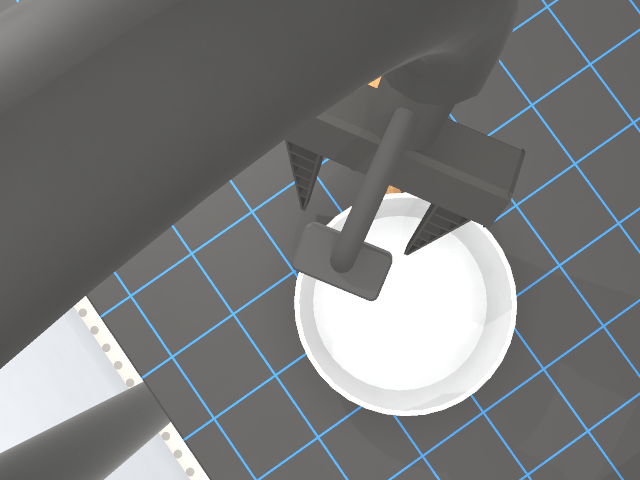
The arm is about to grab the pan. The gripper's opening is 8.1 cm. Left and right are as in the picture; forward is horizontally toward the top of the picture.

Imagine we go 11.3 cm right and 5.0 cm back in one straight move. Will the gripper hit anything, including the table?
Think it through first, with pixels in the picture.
Path of the gripper's tip: (356, 227) to (507, 294)
Height above the table: 1.5 cm to 1.5 cm
After 2.8 cm, a finger hits the pan at (344, 211).
Answer: Yes.
